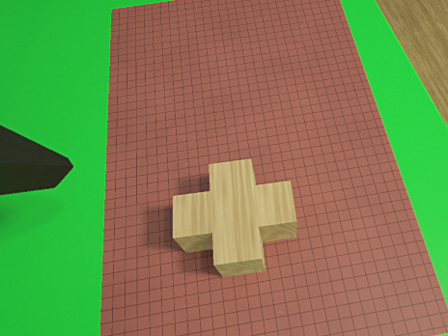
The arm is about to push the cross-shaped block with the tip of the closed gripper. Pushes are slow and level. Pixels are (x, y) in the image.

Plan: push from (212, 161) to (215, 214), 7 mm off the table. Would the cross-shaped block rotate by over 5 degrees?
Yes
